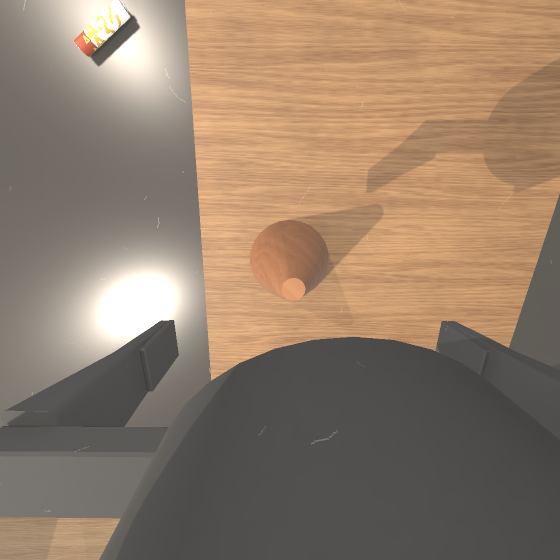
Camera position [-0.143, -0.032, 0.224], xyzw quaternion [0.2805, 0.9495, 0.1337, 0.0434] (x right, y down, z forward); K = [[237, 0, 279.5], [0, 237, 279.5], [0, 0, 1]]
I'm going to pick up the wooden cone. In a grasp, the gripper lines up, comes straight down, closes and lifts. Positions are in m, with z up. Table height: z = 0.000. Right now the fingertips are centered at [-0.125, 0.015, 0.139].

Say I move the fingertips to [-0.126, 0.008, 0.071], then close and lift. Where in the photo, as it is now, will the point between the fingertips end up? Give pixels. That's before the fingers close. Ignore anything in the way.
[292, 278]

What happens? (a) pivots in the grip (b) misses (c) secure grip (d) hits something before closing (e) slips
c

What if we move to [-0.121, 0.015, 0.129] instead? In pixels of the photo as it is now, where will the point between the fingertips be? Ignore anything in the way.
[297, 331]

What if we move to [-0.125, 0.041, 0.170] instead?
[363, 458]

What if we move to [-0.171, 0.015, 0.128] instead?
[400, 270]

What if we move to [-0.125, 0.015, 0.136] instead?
[305, 334]

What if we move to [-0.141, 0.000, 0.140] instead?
[324, 289]

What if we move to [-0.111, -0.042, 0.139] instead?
[190, 237]
